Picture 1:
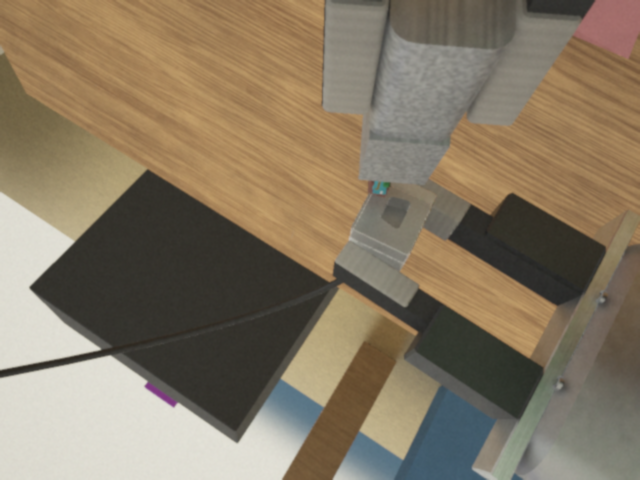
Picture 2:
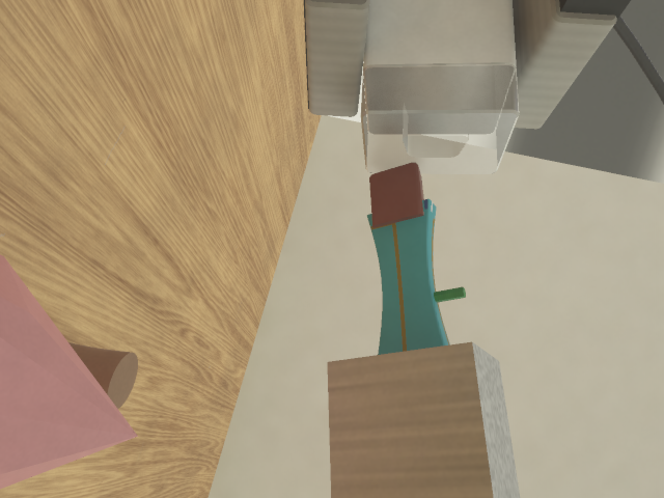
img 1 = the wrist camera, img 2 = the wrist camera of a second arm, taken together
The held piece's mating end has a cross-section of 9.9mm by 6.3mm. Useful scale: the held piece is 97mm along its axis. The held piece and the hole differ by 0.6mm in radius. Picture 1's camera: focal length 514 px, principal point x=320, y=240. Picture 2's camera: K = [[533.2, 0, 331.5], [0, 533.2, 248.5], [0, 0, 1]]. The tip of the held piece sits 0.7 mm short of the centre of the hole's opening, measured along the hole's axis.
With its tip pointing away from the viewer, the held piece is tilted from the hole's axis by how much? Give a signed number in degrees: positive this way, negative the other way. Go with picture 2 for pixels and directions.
3
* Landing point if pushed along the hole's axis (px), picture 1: x=377, y=184
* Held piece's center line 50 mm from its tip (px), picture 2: x=423, y=451
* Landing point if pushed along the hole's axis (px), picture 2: x=397, y=171
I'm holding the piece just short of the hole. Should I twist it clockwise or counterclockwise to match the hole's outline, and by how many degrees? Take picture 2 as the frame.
Clockwise, 22 degrees.
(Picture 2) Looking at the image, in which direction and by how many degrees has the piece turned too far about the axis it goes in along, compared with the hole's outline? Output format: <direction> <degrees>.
counterclockwise 22
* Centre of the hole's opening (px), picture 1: x=394, y=211
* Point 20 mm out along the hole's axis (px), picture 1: x=404, y=185
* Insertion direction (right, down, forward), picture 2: [0.06, -0.94, 0.33]
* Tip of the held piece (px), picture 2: x=397, y=175
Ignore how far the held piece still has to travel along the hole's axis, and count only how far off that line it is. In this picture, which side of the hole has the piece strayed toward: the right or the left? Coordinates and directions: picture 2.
It has strayed toward the left.
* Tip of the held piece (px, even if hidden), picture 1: x=377, y=183
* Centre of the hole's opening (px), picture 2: x=434, y=146
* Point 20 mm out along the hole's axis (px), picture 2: x=434, y=254
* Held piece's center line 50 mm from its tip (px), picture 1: x=402, y=117
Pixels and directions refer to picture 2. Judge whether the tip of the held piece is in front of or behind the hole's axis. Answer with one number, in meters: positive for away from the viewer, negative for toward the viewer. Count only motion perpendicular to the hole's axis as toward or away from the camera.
0.009
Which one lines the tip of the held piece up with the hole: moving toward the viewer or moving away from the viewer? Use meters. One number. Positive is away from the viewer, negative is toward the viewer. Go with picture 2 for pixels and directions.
-0.009
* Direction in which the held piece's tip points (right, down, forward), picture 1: [-0.02, 0.22, 0.98]
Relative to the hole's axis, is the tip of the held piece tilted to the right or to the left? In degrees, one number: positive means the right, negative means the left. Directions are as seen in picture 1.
-2
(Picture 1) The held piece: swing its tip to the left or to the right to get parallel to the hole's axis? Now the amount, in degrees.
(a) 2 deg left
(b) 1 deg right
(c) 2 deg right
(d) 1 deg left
c
